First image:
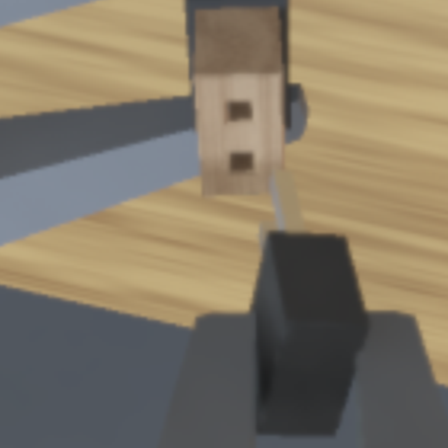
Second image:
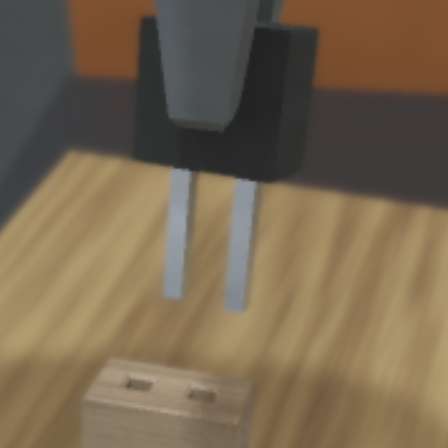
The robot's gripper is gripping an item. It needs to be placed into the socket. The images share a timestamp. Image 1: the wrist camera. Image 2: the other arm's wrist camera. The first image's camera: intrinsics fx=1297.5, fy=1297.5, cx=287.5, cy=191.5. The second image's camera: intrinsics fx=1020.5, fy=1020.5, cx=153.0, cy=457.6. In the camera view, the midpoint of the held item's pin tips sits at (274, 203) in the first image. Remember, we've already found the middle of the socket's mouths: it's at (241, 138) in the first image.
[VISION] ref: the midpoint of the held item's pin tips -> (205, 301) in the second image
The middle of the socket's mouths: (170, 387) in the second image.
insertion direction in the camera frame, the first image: [-0.04, -0.61, 0.79]
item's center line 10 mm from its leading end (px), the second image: (213, 218)
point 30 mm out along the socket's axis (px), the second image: (183, 140)
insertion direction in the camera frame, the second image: [-0.04, 0.84, 0.53]
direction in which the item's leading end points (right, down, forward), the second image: [-0.06, 0.89, 0.45]
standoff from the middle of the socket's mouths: 0.0102 m
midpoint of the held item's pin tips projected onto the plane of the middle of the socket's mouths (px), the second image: (200, 377)
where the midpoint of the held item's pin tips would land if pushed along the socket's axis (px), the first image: (271, 155)
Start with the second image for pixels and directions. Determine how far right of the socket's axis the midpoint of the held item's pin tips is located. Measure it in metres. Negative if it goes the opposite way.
0.0037
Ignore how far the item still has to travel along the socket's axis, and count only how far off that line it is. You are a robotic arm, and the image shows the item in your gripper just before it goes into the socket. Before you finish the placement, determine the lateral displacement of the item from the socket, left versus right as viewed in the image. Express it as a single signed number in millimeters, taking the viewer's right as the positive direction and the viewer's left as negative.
+3.7 mm
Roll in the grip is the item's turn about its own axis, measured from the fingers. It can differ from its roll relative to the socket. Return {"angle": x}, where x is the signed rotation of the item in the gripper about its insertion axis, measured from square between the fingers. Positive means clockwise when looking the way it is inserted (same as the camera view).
{"angle": 12}
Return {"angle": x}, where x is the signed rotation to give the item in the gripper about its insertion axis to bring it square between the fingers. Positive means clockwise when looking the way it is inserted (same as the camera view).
{"angle": -12}
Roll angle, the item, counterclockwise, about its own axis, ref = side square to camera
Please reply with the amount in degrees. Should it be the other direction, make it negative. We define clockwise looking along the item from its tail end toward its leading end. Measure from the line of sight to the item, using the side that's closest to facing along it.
-23
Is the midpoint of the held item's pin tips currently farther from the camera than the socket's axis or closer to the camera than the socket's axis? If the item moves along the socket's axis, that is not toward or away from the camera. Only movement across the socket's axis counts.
farther
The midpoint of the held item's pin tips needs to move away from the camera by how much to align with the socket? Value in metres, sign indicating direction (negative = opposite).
-0.0032
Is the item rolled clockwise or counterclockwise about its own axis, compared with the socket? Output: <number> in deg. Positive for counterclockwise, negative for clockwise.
-12
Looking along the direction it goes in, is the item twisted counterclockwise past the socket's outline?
No.
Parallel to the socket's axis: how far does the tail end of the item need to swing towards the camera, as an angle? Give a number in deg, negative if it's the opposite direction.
5
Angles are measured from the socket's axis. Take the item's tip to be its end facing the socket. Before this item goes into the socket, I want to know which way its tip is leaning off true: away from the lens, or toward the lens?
Toward the lens
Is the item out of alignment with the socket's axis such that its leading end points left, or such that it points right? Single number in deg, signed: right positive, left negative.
-1
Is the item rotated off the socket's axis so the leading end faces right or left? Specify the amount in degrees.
1° left
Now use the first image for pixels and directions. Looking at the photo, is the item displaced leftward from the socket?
No
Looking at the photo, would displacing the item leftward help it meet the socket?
Yes
